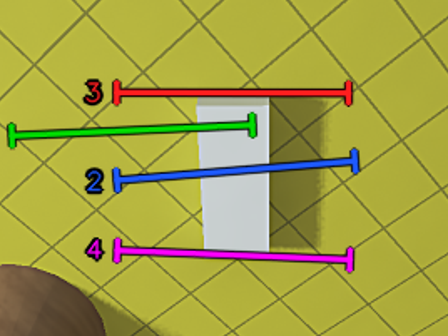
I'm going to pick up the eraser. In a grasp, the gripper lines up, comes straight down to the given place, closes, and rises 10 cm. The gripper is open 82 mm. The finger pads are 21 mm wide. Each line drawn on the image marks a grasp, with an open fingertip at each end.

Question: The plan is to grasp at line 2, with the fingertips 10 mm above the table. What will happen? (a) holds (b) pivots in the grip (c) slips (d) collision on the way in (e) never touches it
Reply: a
